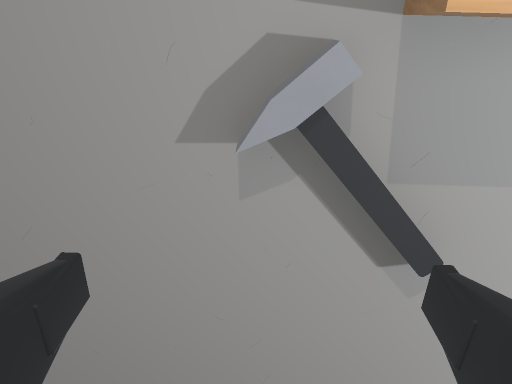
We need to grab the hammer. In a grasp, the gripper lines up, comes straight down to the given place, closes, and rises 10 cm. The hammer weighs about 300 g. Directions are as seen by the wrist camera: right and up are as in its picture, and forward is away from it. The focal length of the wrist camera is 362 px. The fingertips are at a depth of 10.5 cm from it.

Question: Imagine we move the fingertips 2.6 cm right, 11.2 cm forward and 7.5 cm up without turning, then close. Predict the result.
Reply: It's held firmly, and lifts cleanly.

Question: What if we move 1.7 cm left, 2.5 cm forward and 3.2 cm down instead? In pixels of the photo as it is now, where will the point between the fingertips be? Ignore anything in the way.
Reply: (207, 352)

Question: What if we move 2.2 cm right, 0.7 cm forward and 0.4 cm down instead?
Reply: (326, 287)

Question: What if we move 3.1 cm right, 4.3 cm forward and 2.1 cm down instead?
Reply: (331, 307)

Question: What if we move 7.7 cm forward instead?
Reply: (255, 243)

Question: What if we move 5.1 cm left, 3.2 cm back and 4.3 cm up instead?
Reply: (5, 107)

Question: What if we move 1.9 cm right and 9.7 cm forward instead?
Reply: (288, 238)
